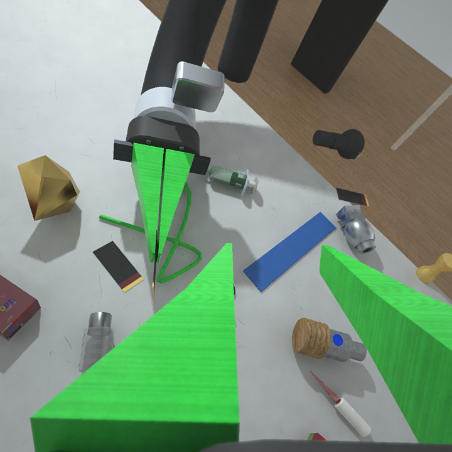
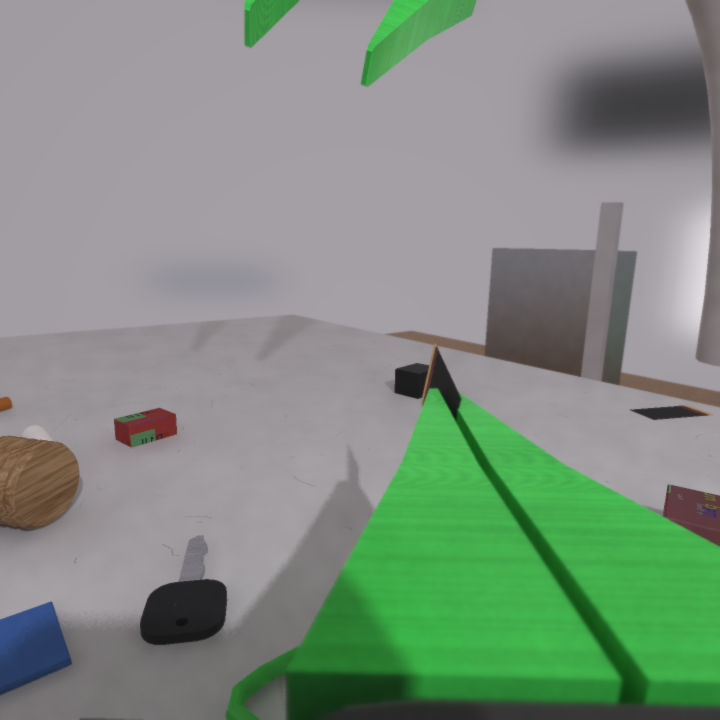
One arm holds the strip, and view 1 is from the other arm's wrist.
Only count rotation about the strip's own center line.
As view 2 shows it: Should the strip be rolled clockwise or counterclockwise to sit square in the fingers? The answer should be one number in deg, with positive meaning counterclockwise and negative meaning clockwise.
9

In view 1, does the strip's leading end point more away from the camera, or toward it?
Toward
